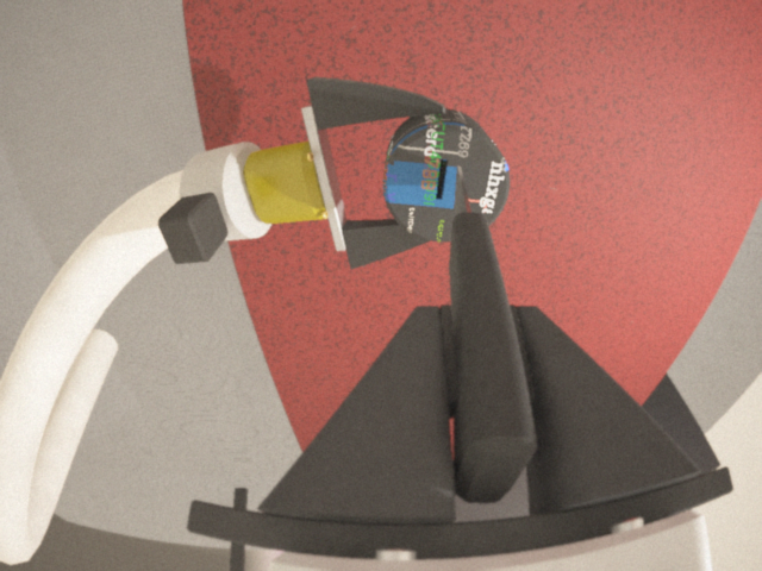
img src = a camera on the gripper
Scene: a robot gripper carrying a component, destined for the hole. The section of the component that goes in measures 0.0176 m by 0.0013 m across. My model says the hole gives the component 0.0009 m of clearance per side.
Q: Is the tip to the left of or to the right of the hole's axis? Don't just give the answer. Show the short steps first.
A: Tip at (456, 179), hole at (441, 180)
Gap along the axis ≈ 2.3 mm
Pushed straight in, it lands at (456, 177)
Its miss has a component of 14.6 px to the right
Scale that way ≈ 2.22 px/mm
Offset = 14.6 / 2.22 = 6.6 mm
Answer: right
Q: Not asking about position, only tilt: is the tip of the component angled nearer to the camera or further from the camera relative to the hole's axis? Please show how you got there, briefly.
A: If it were straight, the component would be seen about 23° from end-on
It's seen about 19° from end-on
Its rear end leans 23 - 19 = 4° nearer to the camera, so its tip points further from the camera
Answer: further
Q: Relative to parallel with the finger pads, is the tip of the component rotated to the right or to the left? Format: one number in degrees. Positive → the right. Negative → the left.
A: 5
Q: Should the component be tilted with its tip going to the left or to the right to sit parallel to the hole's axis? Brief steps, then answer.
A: Tip at (456, 179)
50 mm back along its center line: (465, 230)
If it were straight, that would be at (474, 236)
The difference has a component of 7.2 px to the left
At about 3.05 px/mm, that's 7.2 / 3.05 = 2.4 mm
Its rear end leans asin(2.4 / 50) = 3° that way, so its tip points to the right
Answer: left
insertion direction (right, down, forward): [0.06, -0.61, 0.79]
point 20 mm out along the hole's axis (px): (445, 198)
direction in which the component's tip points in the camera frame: [0.12, -0.58, 0.81]
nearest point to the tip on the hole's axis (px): (441, 182)
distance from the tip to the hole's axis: 6.6 mm
